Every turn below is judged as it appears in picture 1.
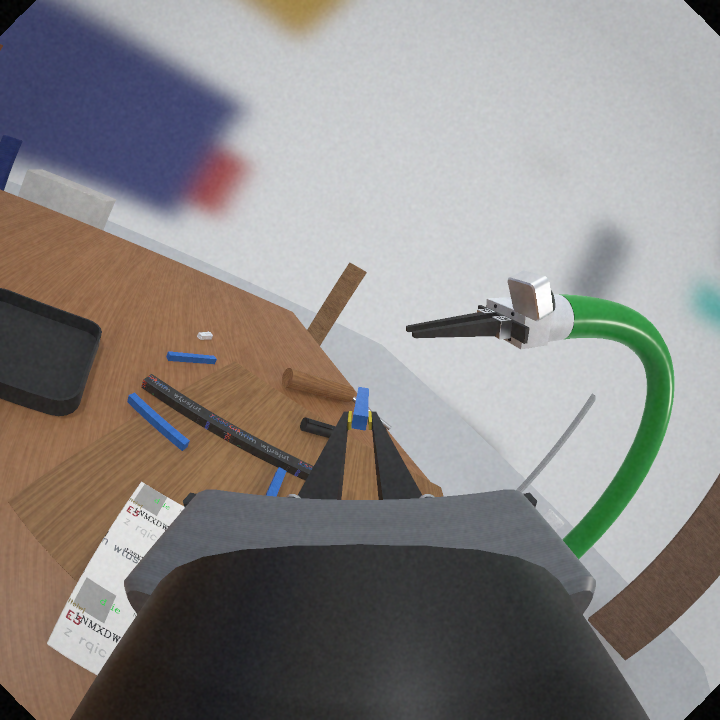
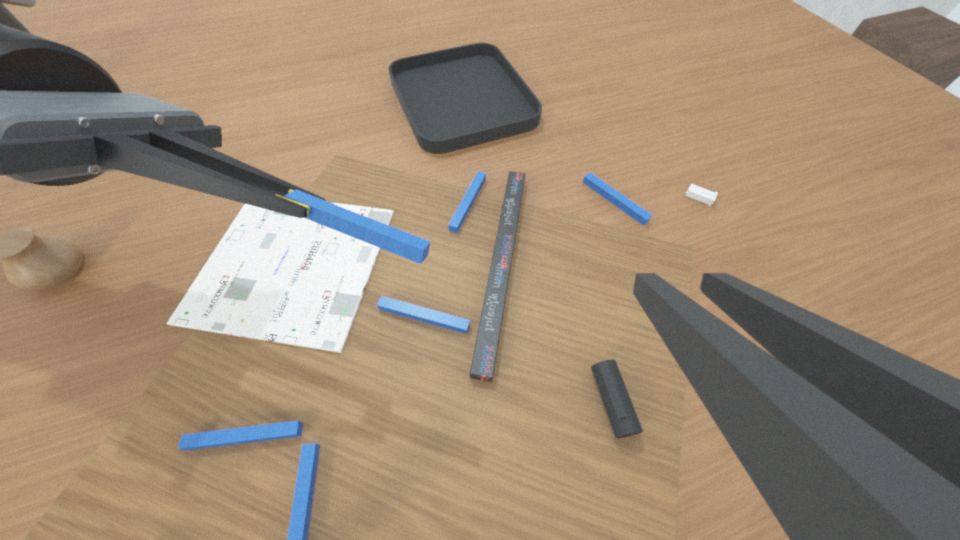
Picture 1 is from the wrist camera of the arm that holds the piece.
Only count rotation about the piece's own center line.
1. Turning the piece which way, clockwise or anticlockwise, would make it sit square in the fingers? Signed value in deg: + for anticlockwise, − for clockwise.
+10
